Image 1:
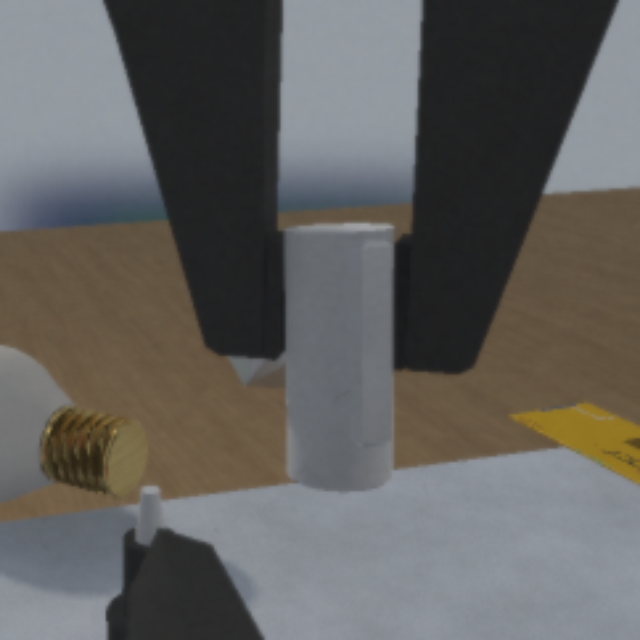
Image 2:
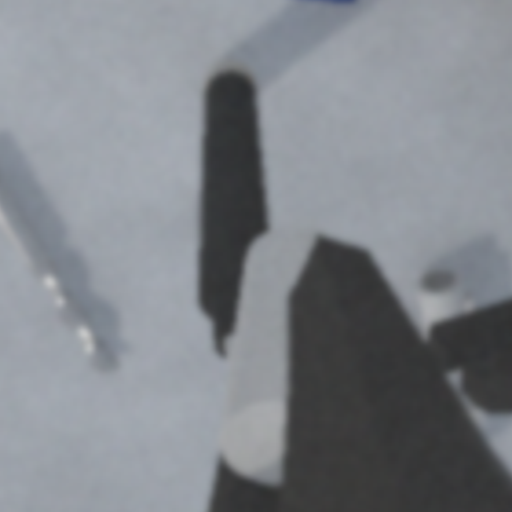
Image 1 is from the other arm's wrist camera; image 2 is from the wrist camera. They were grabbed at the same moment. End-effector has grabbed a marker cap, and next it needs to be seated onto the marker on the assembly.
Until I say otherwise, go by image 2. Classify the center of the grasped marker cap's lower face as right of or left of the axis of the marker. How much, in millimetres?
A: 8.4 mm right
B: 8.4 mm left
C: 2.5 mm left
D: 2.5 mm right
A
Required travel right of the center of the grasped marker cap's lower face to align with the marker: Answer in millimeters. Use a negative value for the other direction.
-8.4
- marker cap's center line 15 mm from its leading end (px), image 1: (338, 350)
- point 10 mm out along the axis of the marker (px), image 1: (149, 416)
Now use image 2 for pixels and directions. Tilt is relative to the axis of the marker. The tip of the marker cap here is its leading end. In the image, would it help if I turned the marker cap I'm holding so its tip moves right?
No
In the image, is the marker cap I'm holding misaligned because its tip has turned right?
Yes
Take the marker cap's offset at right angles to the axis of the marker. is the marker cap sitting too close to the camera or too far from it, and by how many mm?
too close to the camera, 22.0 mm
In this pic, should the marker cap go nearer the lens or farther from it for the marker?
Farther
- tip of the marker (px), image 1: (150, 489)
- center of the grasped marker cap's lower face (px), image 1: (338, 475)
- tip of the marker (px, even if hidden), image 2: (239, 375)
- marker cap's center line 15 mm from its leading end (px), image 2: (290, 348)
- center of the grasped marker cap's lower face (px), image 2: (296, 265)
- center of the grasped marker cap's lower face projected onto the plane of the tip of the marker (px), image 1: (336, 517)
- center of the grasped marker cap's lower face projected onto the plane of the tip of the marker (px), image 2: (293, 240)
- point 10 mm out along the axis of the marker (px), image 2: (241, 426)
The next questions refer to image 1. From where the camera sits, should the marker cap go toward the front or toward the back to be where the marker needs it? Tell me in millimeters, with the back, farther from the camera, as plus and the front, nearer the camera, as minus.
+5.3 mm
